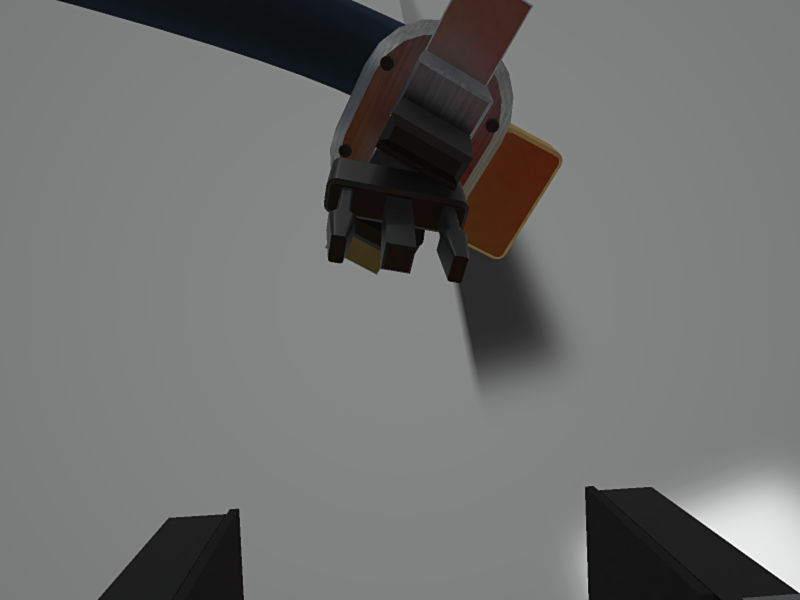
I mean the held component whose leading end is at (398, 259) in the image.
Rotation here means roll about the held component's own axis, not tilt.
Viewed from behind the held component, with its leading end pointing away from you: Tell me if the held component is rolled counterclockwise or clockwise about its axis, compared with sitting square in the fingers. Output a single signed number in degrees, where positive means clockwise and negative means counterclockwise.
17

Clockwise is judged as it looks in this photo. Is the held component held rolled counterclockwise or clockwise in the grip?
Counterclockwise

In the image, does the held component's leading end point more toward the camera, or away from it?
Toward
